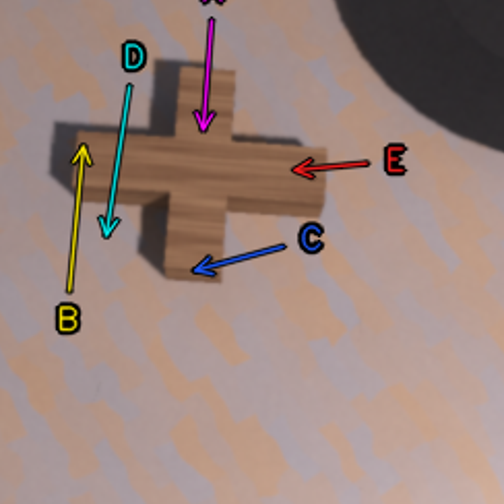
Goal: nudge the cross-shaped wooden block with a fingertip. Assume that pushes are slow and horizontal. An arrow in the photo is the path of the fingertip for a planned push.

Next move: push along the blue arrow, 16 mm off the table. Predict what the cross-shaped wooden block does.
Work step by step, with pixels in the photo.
The push goes from (283, 246) to (195, 270).
In the photo, it goes mostly left.
The center of mass is at (201, 175).
The push's line passes below the center of mass.
Pushing left, below the center of mass, turns it clockwise.
Answer: It slides, and turns clockwise by about 20° (seen from above).
